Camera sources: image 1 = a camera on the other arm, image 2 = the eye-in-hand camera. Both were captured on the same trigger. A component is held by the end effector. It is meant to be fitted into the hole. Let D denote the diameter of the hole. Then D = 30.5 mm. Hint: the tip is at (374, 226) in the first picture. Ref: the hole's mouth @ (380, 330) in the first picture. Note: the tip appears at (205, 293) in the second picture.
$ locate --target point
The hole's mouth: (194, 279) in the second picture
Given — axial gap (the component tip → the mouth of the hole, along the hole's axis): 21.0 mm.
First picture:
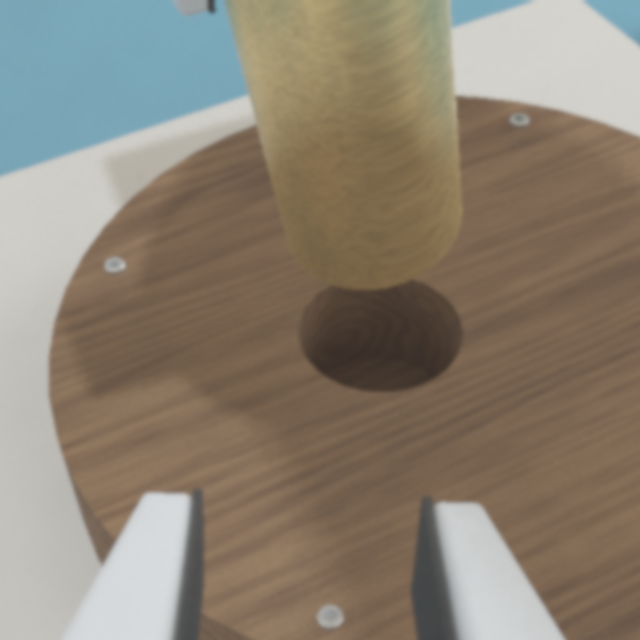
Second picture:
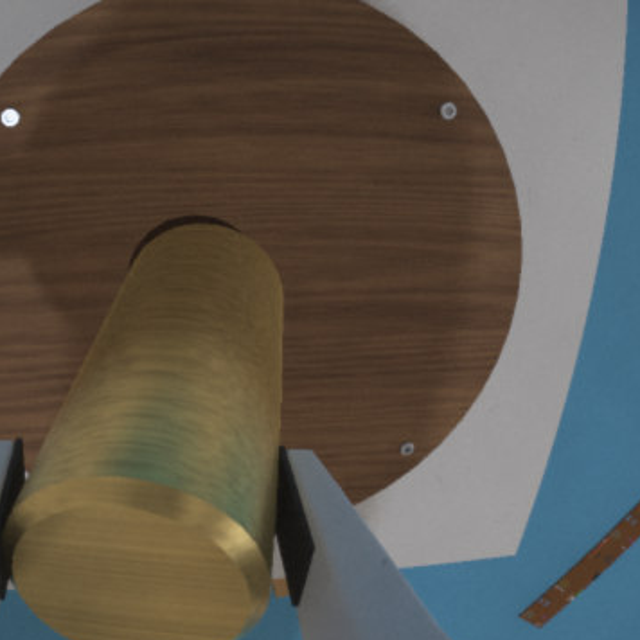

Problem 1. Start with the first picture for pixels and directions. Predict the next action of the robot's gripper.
Swing the component's back end 7° right and 9° away from the camera, pivoting on its tip. Move the component 2 mm right and 4 mm toward the camera. Then slide it straight in.
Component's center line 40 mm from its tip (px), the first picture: (344, 39)
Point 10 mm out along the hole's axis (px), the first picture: (382, 290)
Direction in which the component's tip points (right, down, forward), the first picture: [0.17, 0.47, 0.87]
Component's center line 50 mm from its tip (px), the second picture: (165, 453)
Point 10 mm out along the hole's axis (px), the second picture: (197, 295)
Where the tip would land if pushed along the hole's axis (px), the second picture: (197, 259)
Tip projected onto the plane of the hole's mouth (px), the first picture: (371, 313)
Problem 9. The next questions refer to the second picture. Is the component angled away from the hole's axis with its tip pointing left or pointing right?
Right
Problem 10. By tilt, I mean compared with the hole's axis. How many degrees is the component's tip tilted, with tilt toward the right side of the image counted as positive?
12°
